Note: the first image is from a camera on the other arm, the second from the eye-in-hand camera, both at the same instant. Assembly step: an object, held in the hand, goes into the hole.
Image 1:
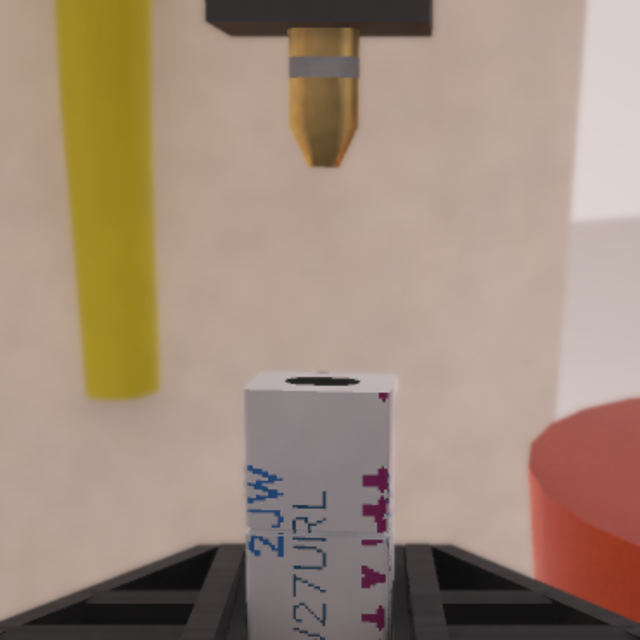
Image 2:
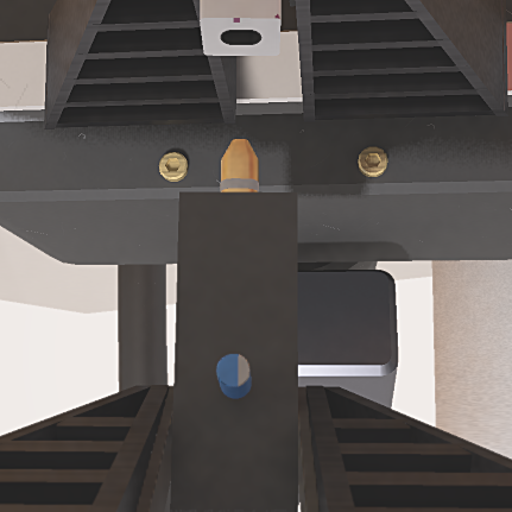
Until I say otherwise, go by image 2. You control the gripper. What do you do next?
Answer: It's lined up and straight, so push it straight in.
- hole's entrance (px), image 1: (322, 381)
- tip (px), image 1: (324, 167)
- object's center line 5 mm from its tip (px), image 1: (324, 75)
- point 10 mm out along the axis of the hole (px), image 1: (322, 211)
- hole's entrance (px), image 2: (241, 37)
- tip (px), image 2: (240, 141)
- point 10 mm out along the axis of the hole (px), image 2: (239, 120)
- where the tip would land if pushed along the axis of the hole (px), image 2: (241, 37)
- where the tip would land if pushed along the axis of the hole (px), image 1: (323, 381)
